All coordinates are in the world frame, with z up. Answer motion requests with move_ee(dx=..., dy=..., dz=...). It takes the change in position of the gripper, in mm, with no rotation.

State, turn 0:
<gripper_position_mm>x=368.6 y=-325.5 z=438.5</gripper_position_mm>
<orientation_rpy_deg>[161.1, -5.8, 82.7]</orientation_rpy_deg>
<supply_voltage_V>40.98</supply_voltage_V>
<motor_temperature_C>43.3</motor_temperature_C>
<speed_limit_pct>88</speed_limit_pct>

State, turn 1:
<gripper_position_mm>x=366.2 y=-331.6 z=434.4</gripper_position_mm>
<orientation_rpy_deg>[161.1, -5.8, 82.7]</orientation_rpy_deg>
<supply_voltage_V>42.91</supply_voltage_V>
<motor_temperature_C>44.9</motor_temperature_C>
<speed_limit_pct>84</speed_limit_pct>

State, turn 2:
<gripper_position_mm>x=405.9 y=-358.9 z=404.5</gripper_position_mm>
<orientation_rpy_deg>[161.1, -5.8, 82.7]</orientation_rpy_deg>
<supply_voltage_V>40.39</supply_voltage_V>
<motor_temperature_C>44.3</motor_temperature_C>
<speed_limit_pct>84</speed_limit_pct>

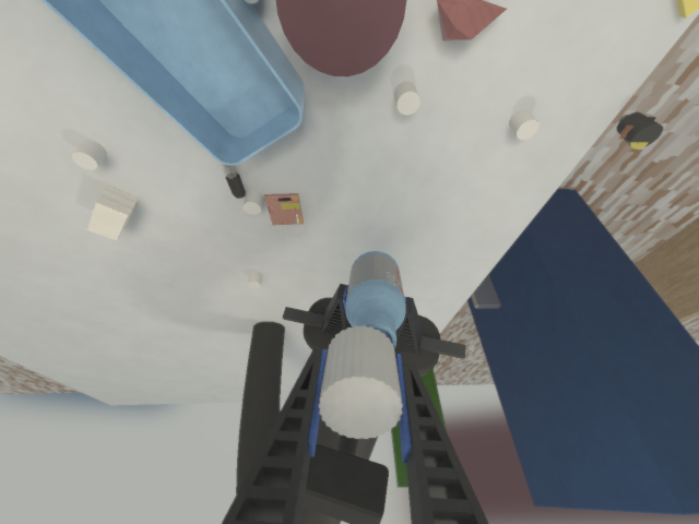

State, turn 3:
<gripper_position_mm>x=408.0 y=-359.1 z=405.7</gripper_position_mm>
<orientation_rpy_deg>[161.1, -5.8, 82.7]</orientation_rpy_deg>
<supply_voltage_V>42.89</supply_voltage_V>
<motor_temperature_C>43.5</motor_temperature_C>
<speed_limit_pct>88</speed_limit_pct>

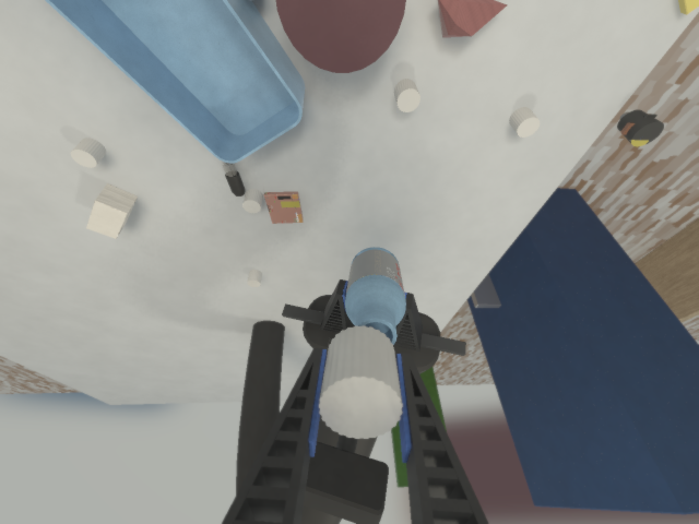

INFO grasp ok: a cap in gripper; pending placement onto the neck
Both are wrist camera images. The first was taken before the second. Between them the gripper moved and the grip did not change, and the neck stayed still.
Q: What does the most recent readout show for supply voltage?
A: 42.89 V
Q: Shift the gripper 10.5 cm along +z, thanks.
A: move_ee(dx=0.0, dy=0.0, dz=105.0)
